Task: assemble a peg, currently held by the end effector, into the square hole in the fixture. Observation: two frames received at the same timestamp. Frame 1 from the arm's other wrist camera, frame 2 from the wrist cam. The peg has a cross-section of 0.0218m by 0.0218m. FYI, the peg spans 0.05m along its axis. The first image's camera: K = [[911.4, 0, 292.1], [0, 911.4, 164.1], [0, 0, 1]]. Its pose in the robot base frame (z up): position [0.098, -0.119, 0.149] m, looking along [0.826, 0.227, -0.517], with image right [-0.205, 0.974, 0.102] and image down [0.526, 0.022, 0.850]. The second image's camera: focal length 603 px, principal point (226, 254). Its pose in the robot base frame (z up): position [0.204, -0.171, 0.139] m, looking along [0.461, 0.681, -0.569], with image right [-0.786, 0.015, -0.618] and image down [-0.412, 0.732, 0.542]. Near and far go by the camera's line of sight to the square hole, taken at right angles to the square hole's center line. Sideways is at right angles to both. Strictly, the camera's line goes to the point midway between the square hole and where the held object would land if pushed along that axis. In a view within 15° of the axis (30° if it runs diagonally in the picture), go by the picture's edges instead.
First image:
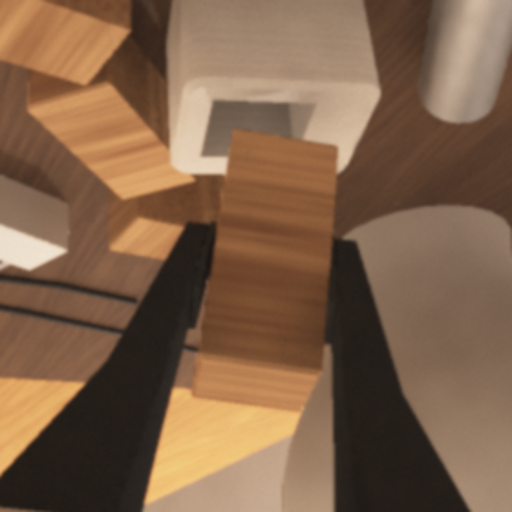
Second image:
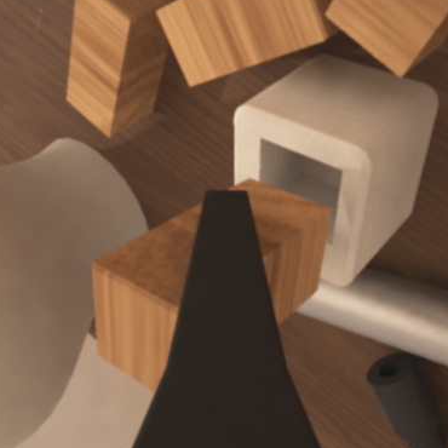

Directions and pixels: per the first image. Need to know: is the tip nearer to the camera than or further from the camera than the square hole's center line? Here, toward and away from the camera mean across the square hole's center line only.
nearer

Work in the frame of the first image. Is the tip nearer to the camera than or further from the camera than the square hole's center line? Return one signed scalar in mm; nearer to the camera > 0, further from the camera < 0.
3.5

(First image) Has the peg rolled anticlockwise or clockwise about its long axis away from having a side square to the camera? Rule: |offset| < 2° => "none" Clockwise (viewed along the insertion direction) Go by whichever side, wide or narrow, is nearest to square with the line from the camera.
clockwise

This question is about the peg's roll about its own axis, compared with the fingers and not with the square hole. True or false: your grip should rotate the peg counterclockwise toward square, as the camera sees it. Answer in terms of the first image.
True

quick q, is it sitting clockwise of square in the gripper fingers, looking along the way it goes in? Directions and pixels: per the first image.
yes

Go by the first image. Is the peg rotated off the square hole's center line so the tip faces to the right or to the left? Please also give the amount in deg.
right, 11°

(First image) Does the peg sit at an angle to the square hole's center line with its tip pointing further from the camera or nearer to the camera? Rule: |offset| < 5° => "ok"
ok

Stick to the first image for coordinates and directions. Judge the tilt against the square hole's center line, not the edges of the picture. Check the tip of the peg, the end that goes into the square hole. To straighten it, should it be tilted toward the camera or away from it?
Toward the camera

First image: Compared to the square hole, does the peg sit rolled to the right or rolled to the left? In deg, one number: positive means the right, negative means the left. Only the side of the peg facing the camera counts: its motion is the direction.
-3
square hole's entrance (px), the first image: (256, 131)
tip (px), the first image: (278, 163)
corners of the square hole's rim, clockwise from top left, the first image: (212, 99), (316, 103), (295, 159), (199, 156)
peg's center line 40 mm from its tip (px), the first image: (258, 337)
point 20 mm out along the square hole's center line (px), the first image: (264, 209)
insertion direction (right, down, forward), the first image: [-0.10, -0.85, 0.52]
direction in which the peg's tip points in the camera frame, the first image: [0.09, -0.82, 0.56]
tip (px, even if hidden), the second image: (285, 233)
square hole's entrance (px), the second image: (296, 192)
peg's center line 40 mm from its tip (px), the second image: (171, 312)
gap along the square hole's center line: 11.2 mm
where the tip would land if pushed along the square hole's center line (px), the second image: (311, 209)
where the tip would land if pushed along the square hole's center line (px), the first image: (274, 120)

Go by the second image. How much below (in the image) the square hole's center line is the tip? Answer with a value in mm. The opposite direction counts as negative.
5.4
